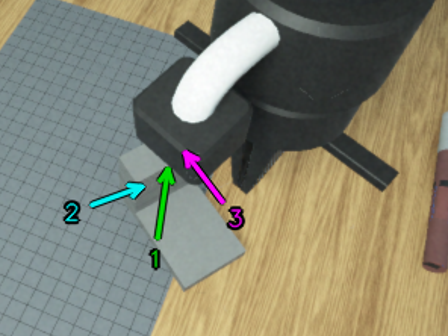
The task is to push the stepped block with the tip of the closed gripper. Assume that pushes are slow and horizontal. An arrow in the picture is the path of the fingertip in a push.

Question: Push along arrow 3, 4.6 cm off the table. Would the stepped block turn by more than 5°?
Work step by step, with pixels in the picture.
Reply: The push goes from [222, 201] to [185, 153].
In the picture, it goes mostly up.
The center of mass is at [168, 192]. Projected to the push's height, it's at [170, 175].
The push's line passes right of the center of mass.
Pushing up, right of the center of mass, turns it counterclockwise.
Answer: Yes.
